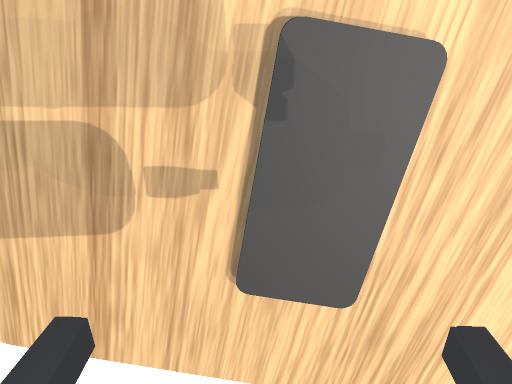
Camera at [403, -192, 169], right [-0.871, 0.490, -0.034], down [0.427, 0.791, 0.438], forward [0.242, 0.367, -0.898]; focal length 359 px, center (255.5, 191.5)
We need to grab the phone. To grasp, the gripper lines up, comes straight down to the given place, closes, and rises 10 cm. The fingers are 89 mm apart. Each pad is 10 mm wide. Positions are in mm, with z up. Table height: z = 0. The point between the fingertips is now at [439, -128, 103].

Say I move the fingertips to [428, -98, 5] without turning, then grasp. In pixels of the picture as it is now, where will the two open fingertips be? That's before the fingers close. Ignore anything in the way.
[228, 216] and [399, 219]

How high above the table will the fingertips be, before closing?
5 mm

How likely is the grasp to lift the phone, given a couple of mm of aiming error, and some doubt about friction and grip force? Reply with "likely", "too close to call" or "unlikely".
likely

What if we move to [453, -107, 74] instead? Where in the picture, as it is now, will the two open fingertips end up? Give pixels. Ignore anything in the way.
[135, 319] and [384, 325]

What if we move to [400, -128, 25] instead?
[241, 157] and [454, 159]

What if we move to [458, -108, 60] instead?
[136, 296] and [362, 301]
